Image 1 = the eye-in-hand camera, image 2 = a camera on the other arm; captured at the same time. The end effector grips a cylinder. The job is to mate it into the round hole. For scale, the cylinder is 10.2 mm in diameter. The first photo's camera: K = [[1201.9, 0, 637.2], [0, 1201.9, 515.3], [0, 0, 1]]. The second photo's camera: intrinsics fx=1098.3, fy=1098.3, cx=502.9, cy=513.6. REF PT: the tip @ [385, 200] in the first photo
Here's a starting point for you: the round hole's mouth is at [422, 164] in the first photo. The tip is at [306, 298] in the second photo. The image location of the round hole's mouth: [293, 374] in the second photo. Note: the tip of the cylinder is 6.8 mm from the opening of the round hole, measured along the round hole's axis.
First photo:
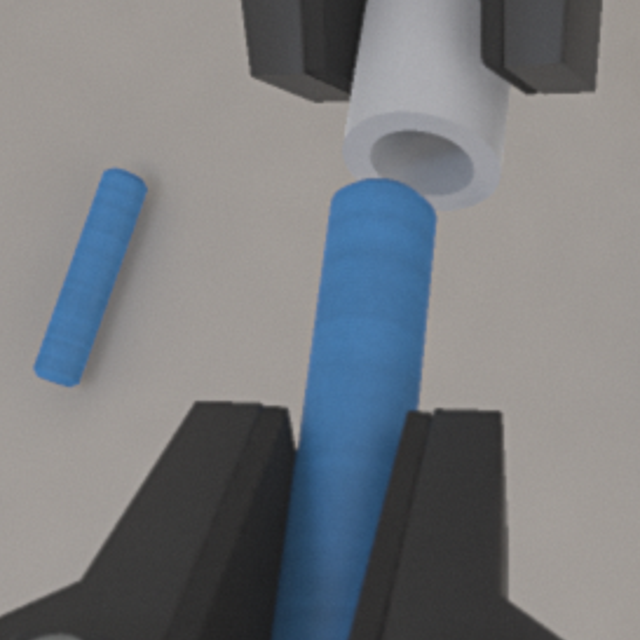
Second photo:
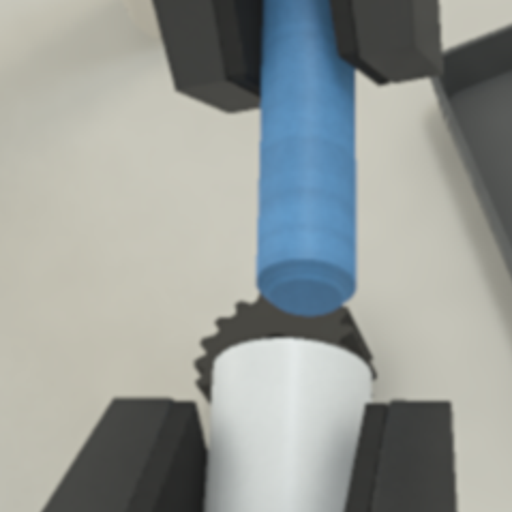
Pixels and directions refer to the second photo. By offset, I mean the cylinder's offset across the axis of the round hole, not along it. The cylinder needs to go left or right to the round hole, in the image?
Left

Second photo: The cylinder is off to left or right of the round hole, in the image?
Right

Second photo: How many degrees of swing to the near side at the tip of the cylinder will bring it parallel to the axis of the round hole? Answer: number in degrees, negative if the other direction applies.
-1

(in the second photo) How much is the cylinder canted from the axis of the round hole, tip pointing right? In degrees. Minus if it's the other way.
1

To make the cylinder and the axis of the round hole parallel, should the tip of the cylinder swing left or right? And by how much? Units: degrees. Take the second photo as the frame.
1 degree left

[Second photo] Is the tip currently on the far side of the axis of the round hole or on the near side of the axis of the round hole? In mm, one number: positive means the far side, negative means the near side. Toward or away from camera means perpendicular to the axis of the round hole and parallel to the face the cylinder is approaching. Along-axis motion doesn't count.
-3.8

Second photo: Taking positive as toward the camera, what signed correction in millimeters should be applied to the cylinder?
-3.8 mm

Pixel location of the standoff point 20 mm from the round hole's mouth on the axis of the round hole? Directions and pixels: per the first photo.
[398, 336]

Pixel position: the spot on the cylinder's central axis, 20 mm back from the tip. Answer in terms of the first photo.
[364, 384]

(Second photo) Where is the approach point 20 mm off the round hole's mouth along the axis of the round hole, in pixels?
[300, 206]

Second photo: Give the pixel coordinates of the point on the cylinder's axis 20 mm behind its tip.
[308, 134]

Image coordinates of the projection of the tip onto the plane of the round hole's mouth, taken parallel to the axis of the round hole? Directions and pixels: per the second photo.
[304, 358]

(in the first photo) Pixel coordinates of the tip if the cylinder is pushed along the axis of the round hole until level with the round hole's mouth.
[394, 143]
